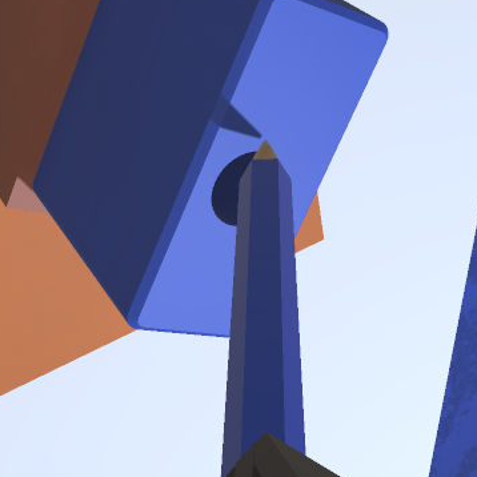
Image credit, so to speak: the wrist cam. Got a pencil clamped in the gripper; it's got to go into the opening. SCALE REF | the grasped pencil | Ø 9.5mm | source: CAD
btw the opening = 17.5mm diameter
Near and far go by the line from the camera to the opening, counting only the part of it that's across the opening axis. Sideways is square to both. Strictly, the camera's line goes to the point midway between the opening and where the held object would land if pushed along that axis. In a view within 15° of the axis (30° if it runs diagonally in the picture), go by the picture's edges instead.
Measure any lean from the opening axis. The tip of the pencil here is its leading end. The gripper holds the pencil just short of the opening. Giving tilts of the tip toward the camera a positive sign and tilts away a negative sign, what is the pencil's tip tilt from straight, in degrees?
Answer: -25°
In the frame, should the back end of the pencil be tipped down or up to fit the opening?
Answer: up
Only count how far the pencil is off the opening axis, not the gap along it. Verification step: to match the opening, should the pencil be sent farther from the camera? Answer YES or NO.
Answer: YES
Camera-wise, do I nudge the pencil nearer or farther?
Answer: farther
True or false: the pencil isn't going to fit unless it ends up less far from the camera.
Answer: False
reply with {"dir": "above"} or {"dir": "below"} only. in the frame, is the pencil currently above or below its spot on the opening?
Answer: {"dir": "above"}
